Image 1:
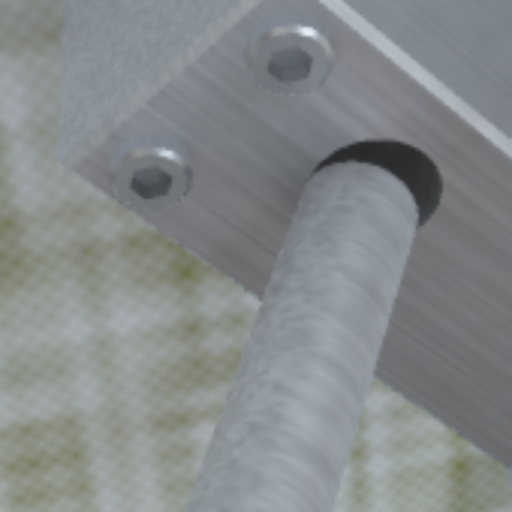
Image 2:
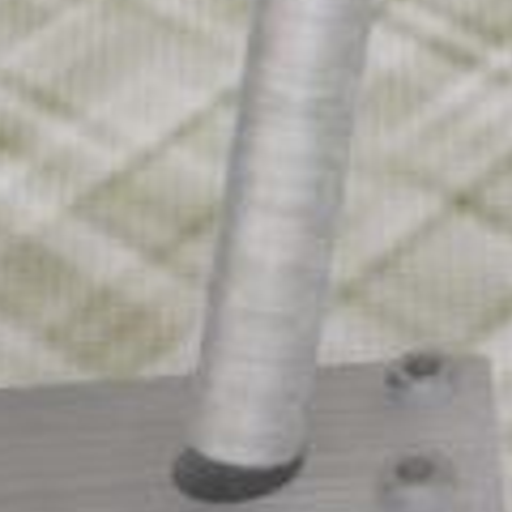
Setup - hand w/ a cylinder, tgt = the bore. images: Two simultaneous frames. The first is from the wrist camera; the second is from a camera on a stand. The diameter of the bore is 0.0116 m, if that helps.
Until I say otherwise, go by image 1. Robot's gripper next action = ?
Swing the cylinder's rear end 15° to the right and 6° away from the viewer, pivoting on its tip. Move the cylinder 0.0014 m to the right. Then guide it straight in.
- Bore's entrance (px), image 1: (373, 193)
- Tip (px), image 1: (359, 211)
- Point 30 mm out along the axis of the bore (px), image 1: (407, 463)
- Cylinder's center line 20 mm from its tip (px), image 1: (306, 367)
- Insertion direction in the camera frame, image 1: [-0.03, -0.76, 0.65]
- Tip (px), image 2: (244, 440)
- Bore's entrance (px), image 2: (238, 464)
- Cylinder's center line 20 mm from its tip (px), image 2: (277, 229)
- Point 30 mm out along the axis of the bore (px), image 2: (193, 163)
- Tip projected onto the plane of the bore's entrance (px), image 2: (246, 455)
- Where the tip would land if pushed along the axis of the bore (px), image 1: (357, 198)
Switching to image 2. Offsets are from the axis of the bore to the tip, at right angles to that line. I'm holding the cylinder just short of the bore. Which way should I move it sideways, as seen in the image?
Left.
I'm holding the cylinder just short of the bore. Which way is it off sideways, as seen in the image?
Right.
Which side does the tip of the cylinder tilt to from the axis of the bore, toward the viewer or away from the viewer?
Toward
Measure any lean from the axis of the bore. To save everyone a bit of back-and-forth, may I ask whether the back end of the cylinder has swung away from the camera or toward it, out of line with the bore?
Away
